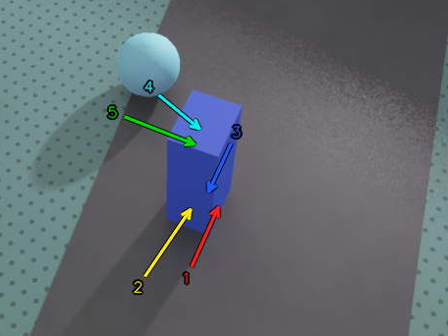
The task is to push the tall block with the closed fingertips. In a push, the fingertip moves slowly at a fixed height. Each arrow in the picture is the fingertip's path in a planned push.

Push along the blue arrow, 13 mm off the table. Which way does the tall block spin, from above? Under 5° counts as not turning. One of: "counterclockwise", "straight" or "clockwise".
clockwise
